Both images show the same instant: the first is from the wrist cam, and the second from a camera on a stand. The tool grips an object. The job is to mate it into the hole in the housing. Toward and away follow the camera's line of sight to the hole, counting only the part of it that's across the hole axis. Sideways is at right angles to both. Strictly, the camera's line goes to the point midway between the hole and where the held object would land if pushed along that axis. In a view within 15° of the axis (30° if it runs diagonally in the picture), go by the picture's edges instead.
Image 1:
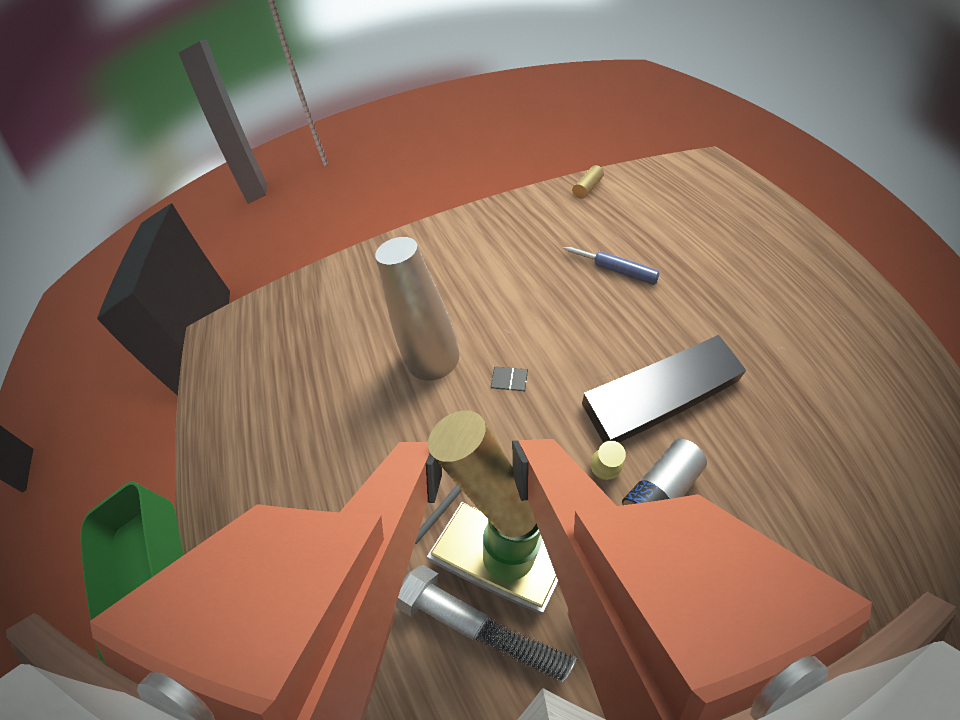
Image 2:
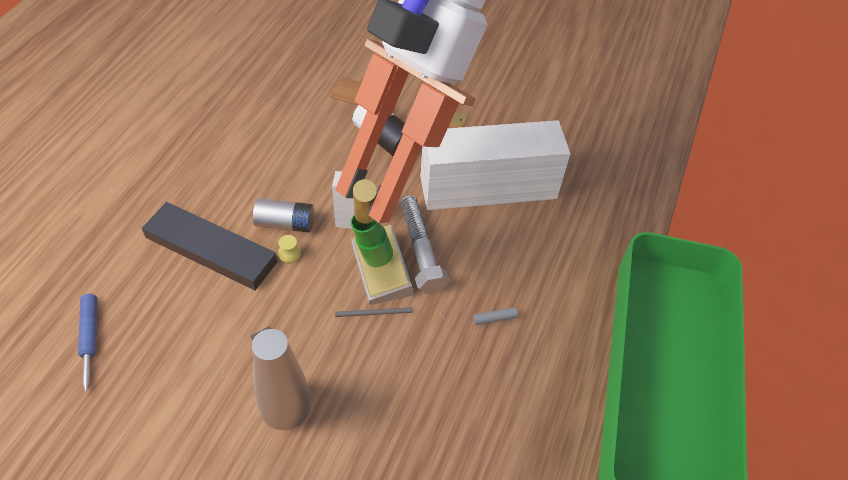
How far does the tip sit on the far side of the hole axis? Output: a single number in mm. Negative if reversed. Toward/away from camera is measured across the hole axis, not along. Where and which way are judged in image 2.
0.5
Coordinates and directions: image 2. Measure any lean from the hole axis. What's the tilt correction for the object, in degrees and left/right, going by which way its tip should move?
6° right
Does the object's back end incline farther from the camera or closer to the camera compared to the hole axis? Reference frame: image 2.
Closer
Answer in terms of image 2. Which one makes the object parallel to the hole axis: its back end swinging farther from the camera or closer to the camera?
Farther
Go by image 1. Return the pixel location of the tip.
(516, 516)
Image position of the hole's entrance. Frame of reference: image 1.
(516, 517)
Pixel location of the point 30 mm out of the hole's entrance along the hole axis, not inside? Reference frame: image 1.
(522, 481)
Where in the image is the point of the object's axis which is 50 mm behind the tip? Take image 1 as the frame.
(462, 444)
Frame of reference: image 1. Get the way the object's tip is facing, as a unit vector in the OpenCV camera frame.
[0.37, 0.70, 0.61]
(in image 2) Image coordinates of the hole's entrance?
(364, 220)
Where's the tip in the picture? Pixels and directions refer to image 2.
(365, 213)
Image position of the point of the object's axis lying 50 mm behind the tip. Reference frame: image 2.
(364, 192)
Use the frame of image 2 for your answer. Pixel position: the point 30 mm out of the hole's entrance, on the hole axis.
(355, 198)
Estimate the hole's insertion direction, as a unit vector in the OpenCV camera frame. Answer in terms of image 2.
[0.17, 0.53, 0.83]
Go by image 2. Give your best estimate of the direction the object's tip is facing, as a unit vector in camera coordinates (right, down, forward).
[-0.07, 0.27, 0.96]
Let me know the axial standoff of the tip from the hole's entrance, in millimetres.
7.4 mm
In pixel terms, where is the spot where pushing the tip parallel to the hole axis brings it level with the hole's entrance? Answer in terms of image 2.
(367, 218)
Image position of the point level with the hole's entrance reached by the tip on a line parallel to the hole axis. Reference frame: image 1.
(514, 523)
